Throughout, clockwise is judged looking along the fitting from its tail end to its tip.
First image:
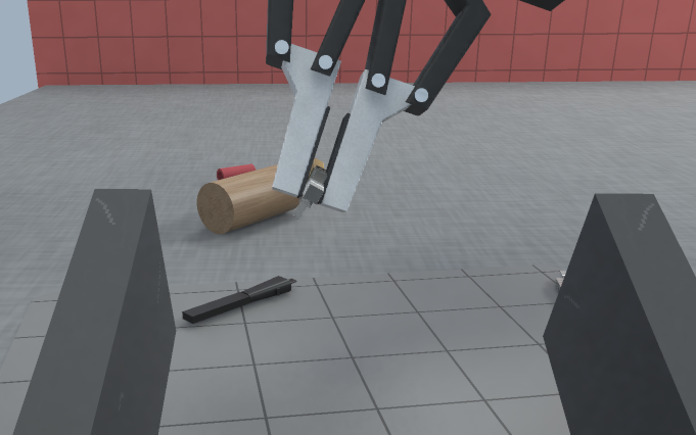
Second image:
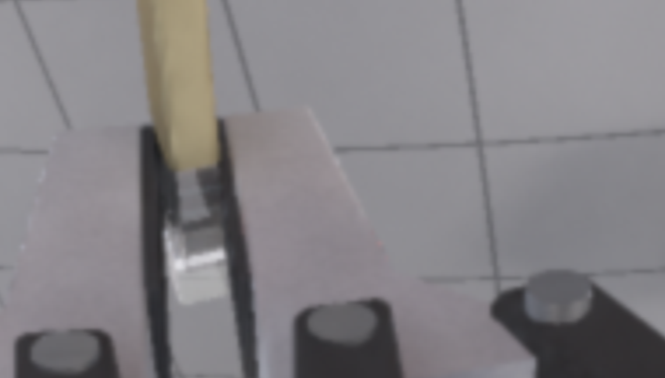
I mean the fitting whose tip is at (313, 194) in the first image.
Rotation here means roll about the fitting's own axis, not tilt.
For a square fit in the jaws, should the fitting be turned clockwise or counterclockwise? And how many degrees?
Clockwise, 10°
